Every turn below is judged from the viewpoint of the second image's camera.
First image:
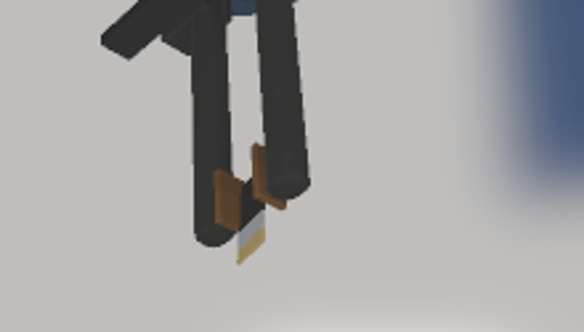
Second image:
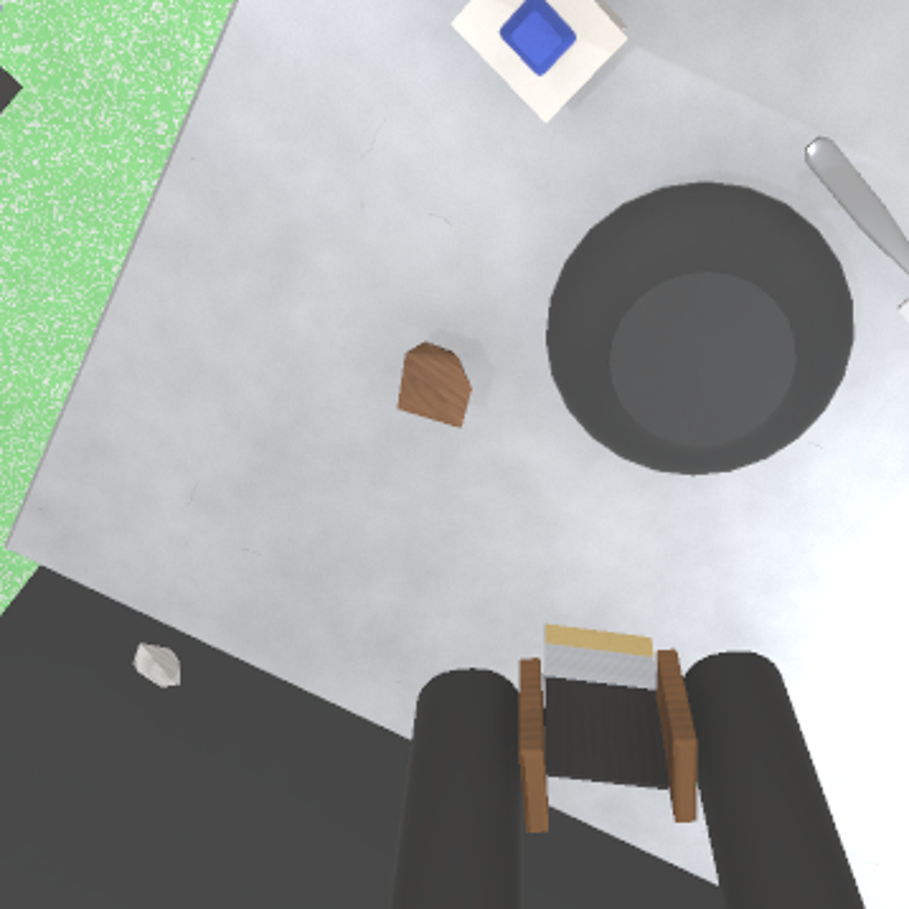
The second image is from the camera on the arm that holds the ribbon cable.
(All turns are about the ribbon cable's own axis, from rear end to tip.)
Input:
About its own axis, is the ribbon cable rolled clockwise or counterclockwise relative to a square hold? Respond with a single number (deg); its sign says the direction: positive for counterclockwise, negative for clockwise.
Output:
-12
